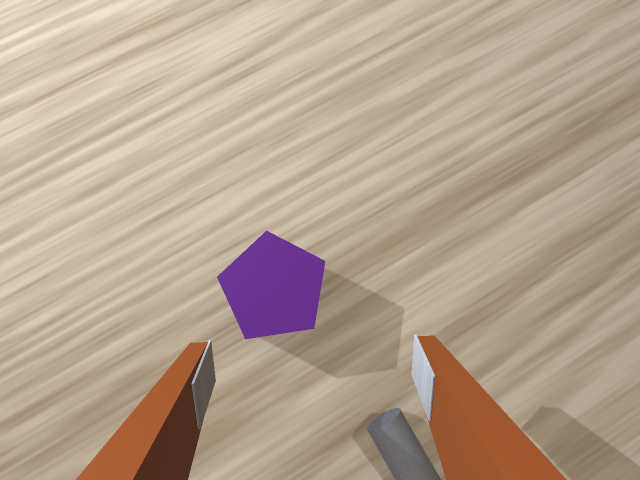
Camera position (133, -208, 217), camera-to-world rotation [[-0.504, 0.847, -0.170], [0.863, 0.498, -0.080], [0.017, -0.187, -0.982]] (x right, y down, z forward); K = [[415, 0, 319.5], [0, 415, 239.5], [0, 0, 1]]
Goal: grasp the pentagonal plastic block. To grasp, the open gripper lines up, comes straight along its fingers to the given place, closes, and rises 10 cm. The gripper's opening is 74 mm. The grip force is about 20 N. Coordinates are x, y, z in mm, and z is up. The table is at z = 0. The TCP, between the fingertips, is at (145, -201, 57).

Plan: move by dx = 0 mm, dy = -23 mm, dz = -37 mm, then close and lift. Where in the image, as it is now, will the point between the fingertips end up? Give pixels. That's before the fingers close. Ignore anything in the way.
(271, 323)

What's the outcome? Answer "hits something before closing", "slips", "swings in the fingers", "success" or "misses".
success

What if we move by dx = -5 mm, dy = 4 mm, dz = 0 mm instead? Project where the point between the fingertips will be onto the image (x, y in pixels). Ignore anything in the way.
(329, 351)

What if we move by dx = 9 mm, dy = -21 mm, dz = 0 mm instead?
(253, 349)

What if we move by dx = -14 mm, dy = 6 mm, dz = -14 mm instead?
(343, 332)
